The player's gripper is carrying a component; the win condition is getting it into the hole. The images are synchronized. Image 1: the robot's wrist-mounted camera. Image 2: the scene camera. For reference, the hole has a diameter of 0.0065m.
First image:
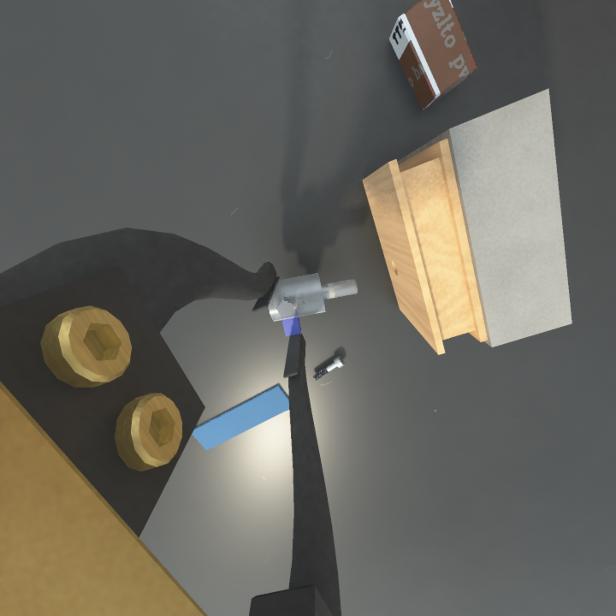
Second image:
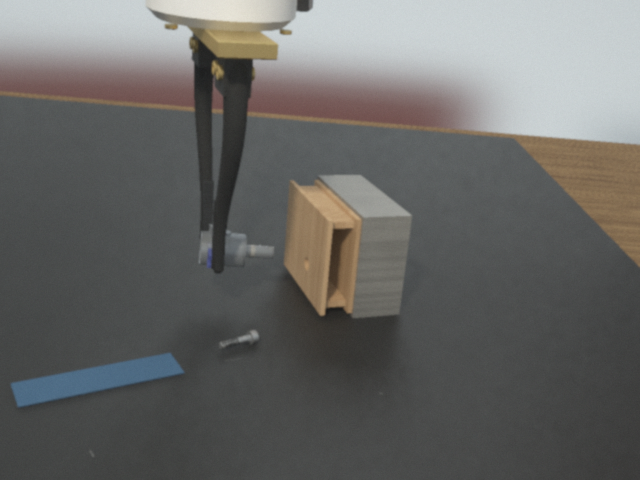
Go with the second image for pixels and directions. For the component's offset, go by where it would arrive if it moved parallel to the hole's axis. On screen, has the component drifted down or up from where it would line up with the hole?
Up
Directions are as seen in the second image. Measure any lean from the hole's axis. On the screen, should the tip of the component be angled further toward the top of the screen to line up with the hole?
Yes
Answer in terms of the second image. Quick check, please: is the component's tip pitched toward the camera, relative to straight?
Yes
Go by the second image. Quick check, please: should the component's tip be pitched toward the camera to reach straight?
No
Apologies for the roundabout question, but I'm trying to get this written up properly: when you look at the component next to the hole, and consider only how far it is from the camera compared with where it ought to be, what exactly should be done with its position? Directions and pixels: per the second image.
Move it farther from the camera
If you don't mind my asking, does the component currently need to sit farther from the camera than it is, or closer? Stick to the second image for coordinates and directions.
farther
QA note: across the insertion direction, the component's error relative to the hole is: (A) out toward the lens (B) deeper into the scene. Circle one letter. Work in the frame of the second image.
A
